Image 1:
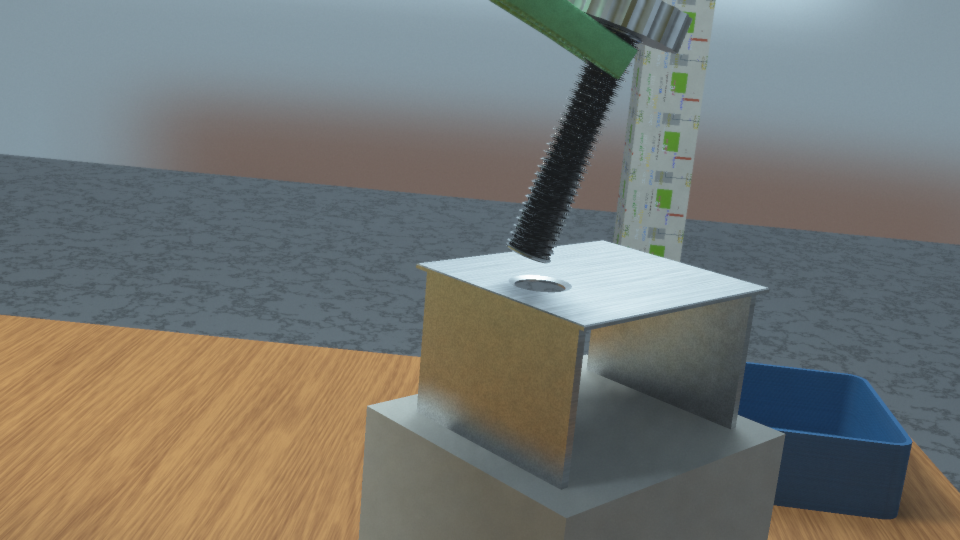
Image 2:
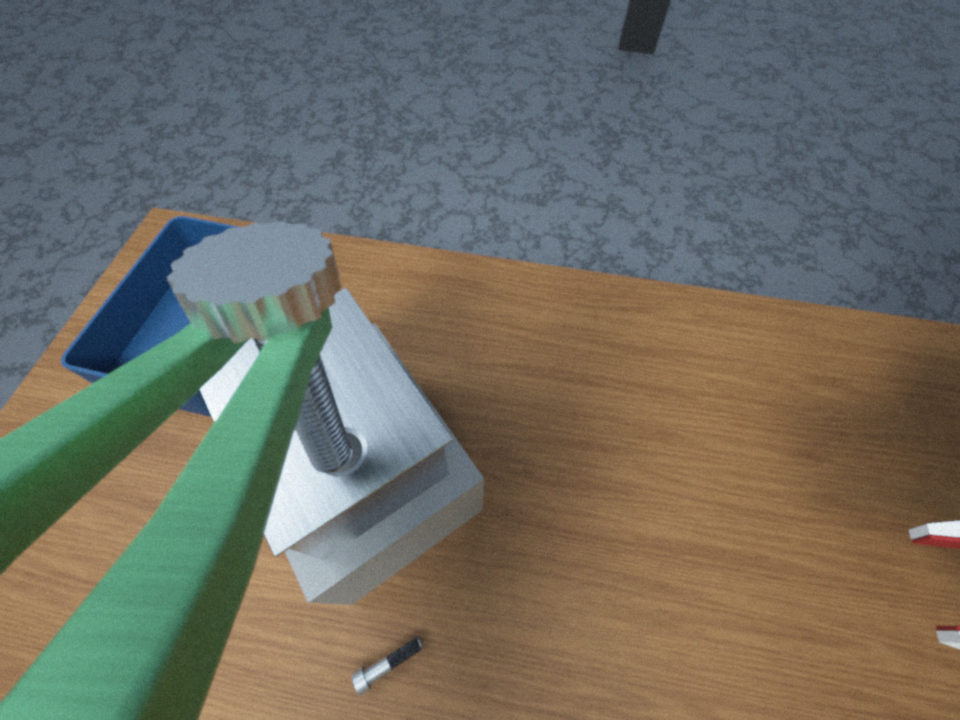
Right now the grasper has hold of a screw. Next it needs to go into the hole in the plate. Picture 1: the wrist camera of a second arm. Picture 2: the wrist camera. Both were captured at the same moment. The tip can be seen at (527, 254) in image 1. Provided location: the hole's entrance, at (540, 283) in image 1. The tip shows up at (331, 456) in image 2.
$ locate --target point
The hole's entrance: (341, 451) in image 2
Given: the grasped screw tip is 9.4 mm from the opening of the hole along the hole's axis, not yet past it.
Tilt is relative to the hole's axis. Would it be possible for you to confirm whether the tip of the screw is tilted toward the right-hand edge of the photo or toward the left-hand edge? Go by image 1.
It is tilted toward the left-hand edge.

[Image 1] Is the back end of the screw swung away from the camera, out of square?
Yes

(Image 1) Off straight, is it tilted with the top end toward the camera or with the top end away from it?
Top away
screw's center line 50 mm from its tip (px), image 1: (587, 109)
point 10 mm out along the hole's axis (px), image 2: (334, 443)
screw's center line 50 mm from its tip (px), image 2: (294, 363)
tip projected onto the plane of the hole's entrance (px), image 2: (338, 463)
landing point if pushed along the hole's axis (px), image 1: (524, 282)
